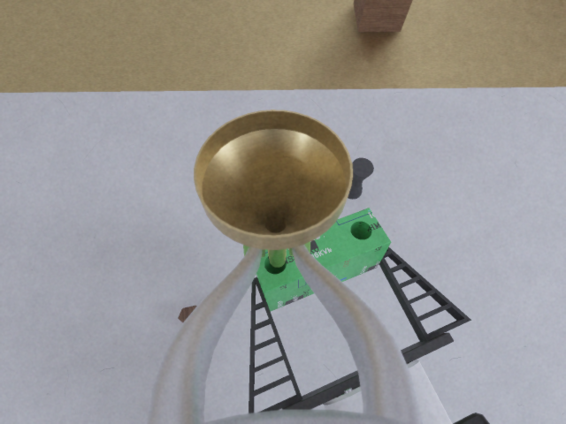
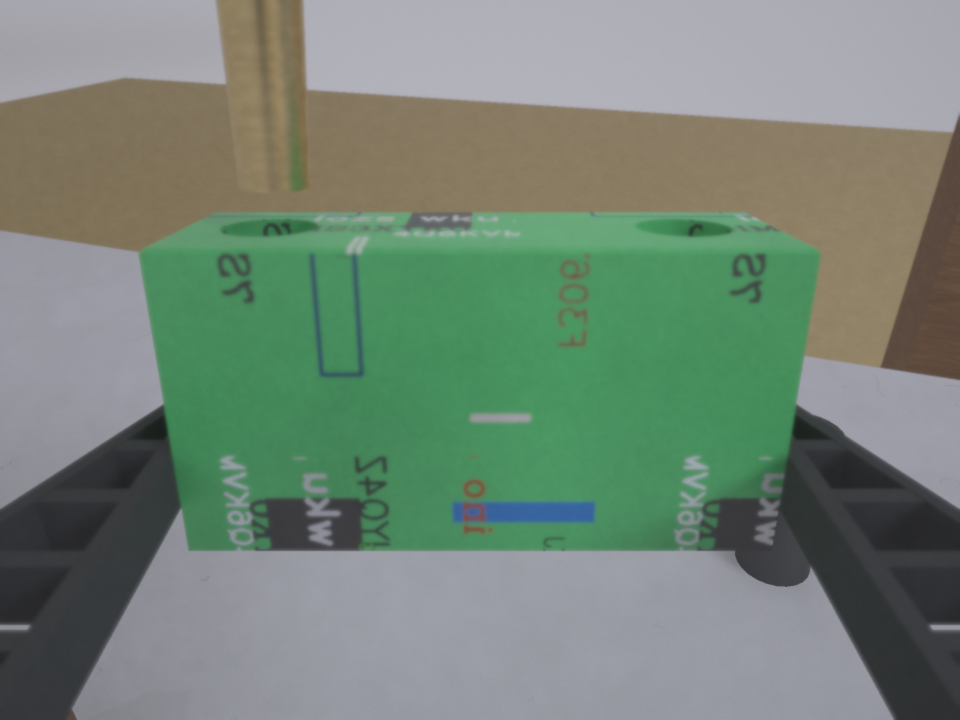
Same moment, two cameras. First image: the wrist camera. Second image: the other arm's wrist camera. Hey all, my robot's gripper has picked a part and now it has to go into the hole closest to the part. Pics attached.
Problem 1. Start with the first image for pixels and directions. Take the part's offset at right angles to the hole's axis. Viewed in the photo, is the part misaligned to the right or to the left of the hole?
Right
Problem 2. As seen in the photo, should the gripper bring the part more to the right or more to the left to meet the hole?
It should bring it more to the left.
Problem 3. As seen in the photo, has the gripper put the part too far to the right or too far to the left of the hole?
It has put it too far to the right.
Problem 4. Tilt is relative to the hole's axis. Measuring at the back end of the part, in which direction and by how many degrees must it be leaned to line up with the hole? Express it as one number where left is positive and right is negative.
+2°
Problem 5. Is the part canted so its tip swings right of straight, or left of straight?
Left
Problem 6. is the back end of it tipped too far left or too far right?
right
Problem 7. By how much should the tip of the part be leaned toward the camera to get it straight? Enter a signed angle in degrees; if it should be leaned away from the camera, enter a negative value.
2°
